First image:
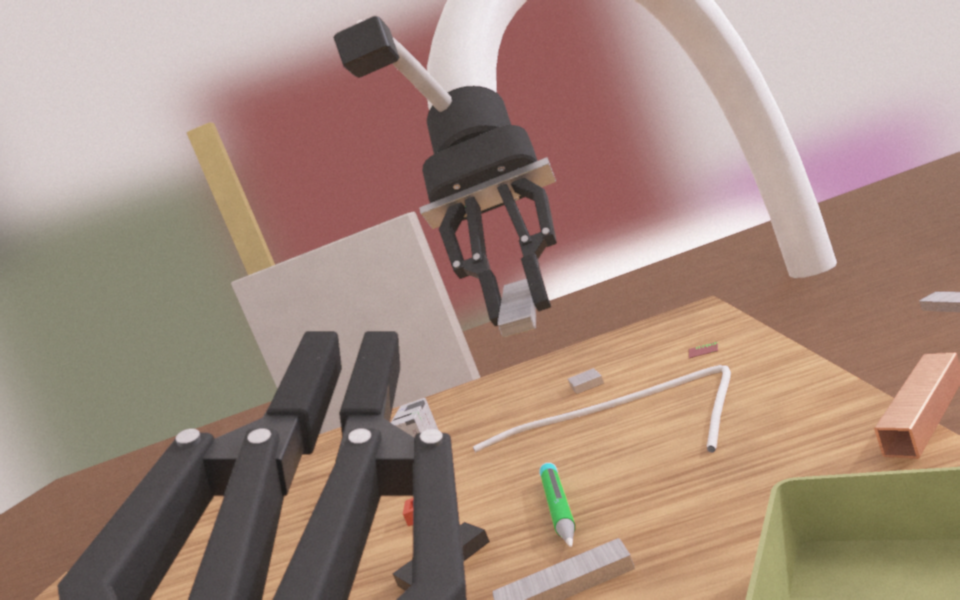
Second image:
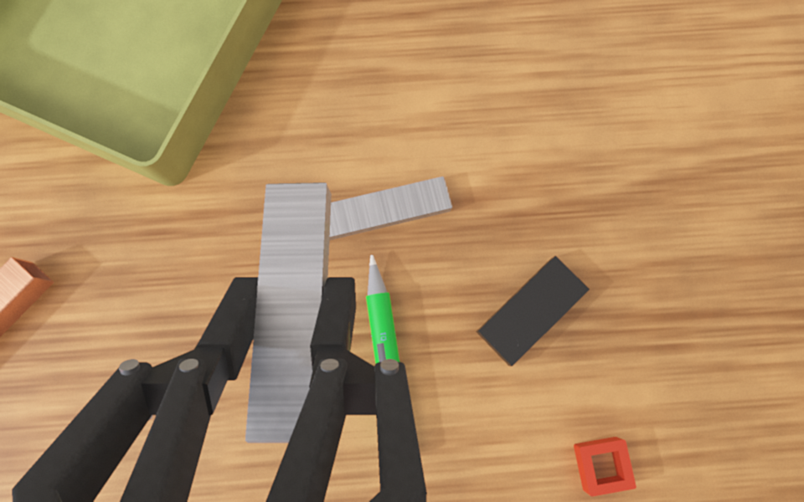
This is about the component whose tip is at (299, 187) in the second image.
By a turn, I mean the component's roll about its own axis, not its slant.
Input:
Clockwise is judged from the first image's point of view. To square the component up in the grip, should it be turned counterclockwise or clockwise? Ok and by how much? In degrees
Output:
Counterclockwise, 3 degrees

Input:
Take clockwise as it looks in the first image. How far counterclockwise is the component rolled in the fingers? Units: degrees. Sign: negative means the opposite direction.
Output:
-3
